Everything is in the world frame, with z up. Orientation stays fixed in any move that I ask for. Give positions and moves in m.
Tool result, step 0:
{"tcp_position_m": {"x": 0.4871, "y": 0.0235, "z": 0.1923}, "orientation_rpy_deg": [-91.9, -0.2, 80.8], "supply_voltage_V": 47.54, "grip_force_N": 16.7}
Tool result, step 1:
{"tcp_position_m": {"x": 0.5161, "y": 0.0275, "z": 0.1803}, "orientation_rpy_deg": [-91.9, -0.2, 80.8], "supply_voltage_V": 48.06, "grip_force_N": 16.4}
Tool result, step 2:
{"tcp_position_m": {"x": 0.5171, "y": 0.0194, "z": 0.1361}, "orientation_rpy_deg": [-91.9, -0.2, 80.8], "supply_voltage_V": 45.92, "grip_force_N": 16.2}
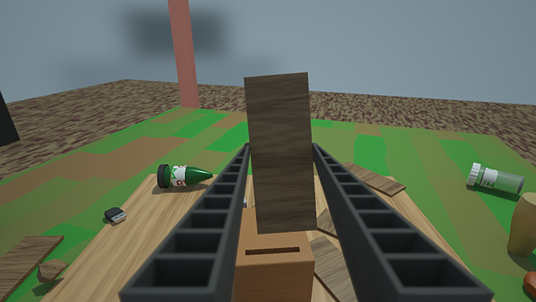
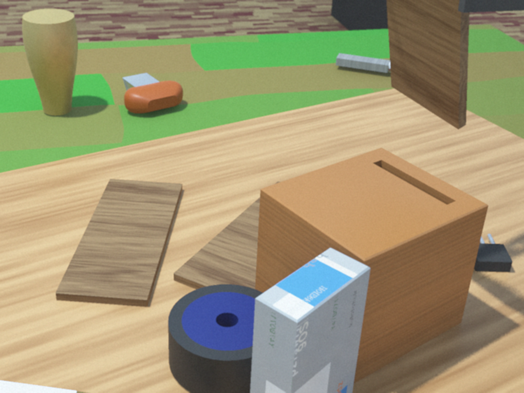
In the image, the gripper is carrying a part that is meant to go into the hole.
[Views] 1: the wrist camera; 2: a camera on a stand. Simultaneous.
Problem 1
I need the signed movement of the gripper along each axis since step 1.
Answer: {"x": 0.0010, "y": -0.0081, "z": -0.0442}
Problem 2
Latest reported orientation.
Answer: [-91.9, -0.2, 80.8]
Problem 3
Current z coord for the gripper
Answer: 0.1361
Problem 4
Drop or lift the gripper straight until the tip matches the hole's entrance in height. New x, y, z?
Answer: {"x": 0.5171, "y": 0.0194, "z": 0.1089}
